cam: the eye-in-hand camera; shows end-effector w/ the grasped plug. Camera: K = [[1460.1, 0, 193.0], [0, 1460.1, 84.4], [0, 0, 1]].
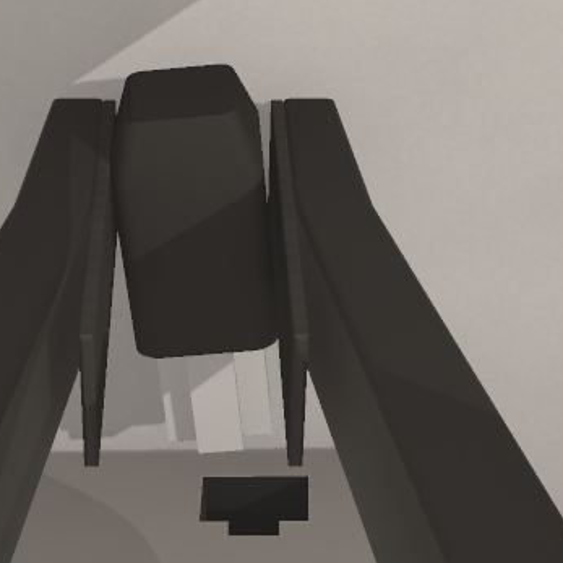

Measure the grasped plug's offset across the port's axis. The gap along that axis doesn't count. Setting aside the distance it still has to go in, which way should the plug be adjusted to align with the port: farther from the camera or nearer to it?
Nearer
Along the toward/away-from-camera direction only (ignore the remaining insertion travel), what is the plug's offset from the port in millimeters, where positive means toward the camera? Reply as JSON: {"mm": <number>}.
{"mm": -2.9}
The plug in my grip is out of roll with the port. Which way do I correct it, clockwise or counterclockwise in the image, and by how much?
Clockwise, by 3°.
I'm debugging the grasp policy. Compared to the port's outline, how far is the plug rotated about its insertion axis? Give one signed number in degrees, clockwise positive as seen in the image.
-3°
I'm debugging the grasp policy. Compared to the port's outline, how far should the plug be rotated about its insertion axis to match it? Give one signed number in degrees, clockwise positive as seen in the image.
3°
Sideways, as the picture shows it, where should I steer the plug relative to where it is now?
Further right
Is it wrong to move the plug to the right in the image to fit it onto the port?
No
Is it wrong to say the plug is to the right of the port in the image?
Yes
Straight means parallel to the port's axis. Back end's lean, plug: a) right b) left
b
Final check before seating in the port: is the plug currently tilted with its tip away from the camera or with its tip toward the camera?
It is tilted with its tip 2° away from the camera.
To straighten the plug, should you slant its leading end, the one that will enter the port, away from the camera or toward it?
toward
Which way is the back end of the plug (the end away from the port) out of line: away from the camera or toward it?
Toward it
